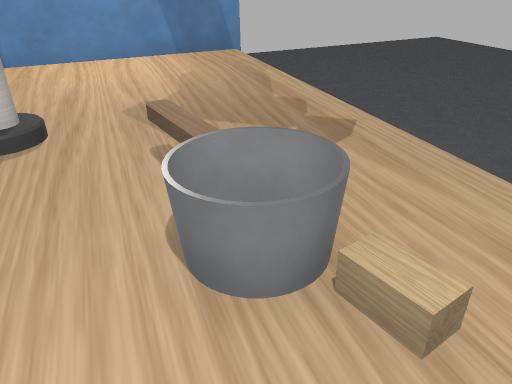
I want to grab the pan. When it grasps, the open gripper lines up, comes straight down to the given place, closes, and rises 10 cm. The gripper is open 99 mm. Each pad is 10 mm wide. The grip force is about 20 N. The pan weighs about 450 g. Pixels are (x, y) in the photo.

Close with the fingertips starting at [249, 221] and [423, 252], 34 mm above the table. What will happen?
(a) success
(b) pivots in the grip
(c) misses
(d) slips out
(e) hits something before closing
b
